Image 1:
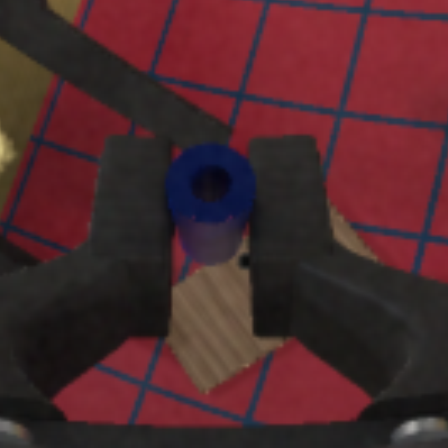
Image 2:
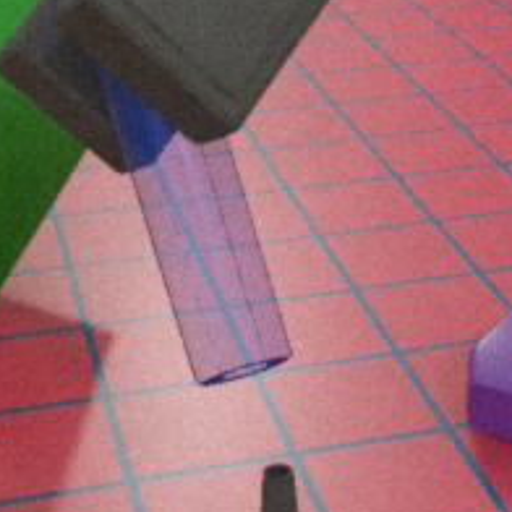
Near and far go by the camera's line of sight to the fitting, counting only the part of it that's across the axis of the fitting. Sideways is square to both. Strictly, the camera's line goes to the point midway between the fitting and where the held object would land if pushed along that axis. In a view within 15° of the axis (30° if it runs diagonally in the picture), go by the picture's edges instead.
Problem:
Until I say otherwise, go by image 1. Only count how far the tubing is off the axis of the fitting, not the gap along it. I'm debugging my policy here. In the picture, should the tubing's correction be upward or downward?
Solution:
Downward
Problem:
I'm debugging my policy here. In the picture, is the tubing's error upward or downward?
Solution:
Upward
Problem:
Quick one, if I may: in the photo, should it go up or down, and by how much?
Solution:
Down, 3.2 mm
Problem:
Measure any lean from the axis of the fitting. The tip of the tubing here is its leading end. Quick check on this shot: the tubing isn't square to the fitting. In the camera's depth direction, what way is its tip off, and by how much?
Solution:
Away from the camera, 26.2°
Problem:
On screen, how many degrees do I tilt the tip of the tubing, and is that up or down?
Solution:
6.2°, up
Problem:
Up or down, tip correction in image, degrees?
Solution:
Up 6.2°
